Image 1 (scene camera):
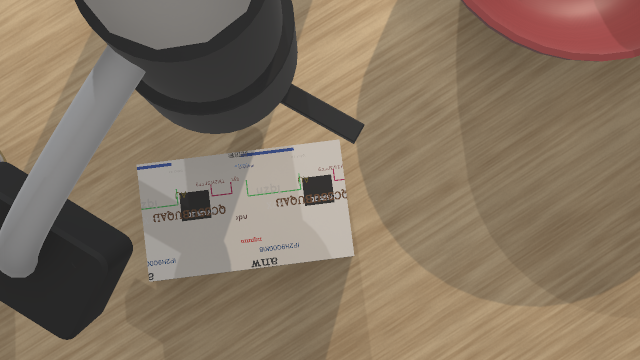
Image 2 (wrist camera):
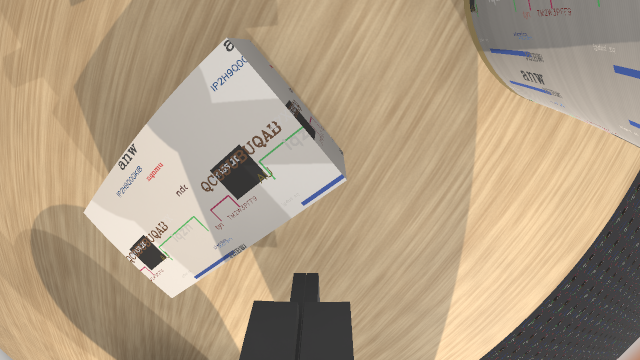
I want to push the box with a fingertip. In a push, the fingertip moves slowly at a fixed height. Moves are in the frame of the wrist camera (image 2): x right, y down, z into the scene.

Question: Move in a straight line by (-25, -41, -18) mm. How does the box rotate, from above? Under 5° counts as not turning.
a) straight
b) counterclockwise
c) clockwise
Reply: b

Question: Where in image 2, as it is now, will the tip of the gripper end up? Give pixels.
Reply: (233, 197)

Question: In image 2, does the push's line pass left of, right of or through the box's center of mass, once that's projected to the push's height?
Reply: Right of it
